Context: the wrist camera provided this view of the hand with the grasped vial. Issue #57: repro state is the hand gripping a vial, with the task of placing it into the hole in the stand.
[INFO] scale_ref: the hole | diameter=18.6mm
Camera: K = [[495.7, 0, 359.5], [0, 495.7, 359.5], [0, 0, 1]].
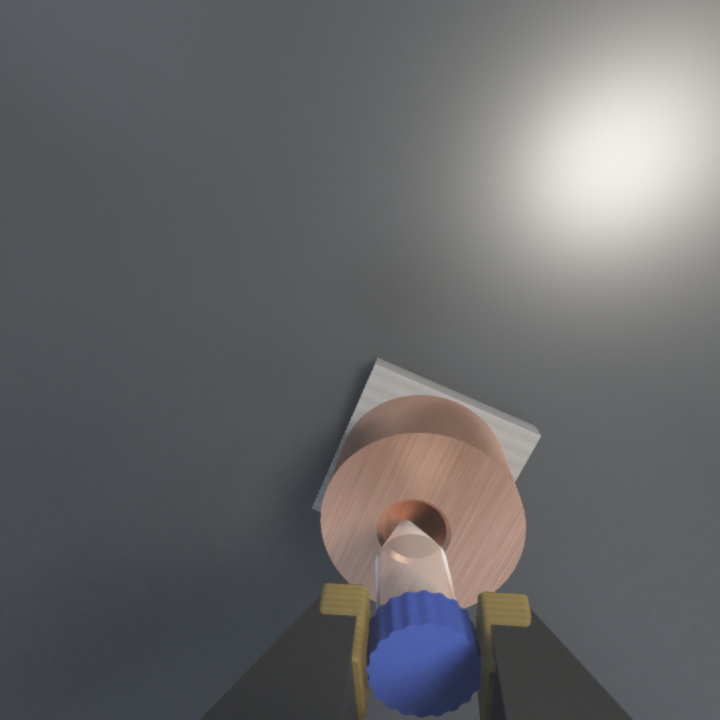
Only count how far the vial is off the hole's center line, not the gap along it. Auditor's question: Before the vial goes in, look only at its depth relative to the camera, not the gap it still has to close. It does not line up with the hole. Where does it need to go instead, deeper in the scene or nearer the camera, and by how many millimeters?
Deeper in the scene, 4.0 mm
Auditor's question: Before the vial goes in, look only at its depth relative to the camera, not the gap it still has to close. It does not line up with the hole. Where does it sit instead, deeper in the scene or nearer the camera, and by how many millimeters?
Nearer the camera, 4.0 mm
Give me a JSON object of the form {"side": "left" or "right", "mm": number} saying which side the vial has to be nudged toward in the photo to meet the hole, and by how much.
{"side": "right", "mm": 2.2}
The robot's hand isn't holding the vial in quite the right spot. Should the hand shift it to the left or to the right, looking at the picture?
It should shift it to the right.
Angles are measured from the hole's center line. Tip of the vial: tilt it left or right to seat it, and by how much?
Right by 6°
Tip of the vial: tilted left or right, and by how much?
Left by 6°
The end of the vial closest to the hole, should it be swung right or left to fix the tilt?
It should be swung right.
